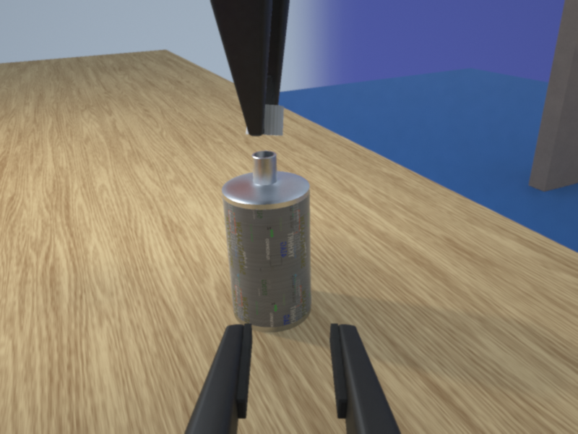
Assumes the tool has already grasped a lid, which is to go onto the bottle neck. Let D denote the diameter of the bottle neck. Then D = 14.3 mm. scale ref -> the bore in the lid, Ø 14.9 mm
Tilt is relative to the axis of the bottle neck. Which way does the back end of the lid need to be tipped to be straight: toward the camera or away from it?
The back end needs to be tipped toward the camera.
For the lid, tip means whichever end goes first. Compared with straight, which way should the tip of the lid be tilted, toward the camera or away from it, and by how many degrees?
Away from the camera, 16.6°
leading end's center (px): x=264, y=134
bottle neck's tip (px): x=264, y=154
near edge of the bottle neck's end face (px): x=264, y=158
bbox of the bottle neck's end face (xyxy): [251, 150, 276, 158]
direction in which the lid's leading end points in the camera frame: [-0.04, 0.99, 0.15]
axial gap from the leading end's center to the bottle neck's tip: 11.5 mm
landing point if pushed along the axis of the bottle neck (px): x=265, y=154
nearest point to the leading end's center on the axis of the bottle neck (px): x=262, y=134
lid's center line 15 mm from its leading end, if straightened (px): x=263, y=108
